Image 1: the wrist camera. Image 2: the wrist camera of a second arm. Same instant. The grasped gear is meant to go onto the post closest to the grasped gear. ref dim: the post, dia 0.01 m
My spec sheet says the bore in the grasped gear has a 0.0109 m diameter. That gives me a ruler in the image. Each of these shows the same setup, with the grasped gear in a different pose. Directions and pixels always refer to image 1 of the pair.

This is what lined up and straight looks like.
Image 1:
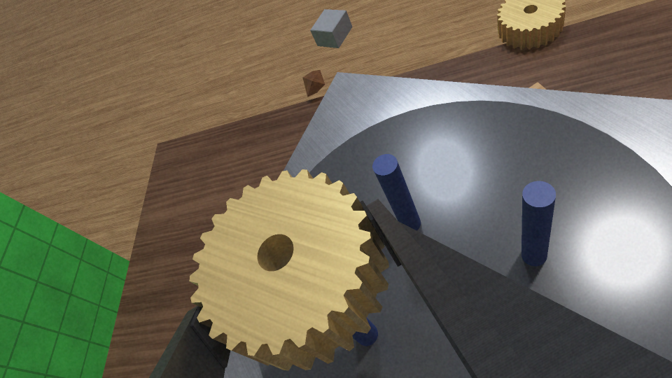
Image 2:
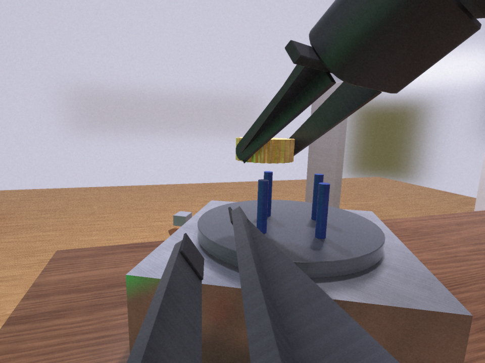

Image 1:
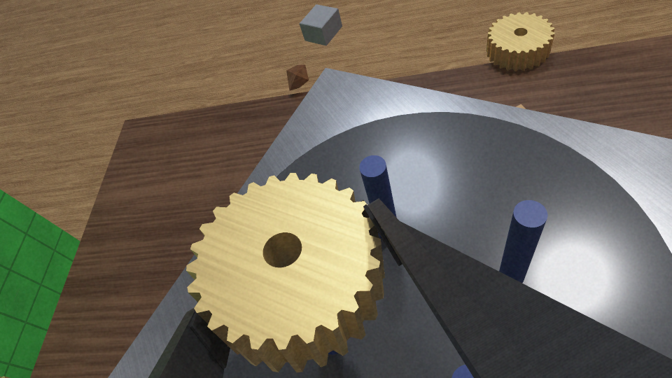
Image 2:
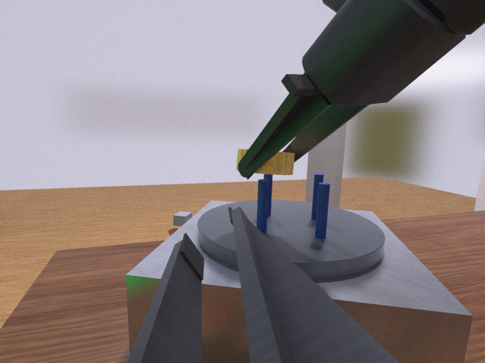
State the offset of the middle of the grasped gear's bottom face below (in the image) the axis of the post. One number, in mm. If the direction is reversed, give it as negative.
-3.4
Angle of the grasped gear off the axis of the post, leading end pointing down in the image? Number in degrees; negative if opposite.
3
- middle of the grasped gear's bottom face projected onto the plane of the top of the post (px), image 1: (303, 289)
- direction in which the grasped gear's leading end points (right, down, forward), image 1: [0.14, 0.60, 0.79]
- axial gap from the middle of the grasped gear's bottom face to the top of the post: 7.3 mm
